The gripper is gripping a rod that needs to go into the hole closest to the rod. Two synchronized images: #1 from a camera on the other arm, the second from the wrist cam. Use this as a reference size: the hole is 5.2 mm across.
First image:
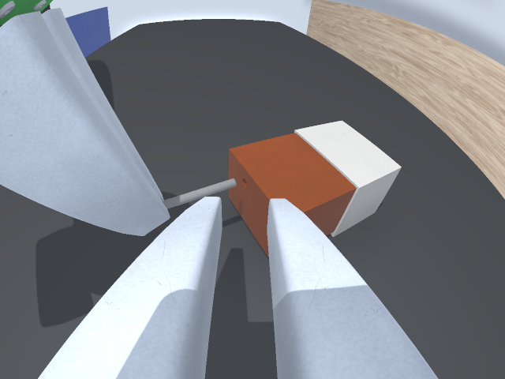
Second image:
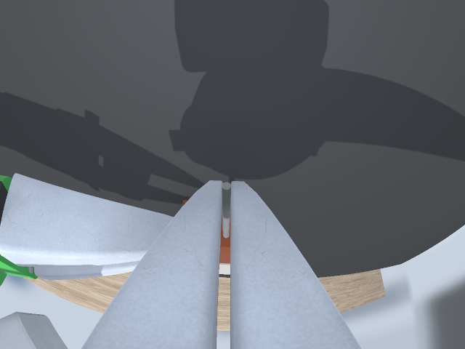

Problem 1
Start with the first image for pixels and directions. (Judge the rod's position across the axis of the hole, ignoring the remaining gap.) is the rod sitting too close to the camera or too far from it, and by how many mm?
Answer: too close to the camera, 1.7 mm

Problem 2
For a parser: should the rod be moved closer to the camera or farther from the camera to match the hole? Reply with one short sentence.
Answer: It should be moved farther from the camera.

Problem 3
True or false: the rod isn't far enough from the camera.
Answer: True

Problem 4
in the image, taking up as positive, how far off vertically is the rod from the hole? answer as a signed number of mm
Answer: +1.9 mm
